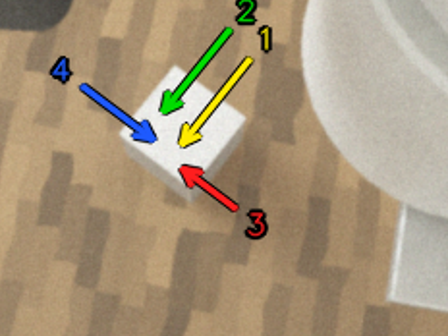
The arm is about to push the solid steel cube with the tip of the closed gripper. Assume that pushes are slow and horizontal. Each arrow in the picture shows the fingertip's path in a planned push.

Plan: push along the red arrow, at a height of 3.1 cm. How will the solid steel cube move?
It slides, and turns clockwise by about 15° (seen from above).
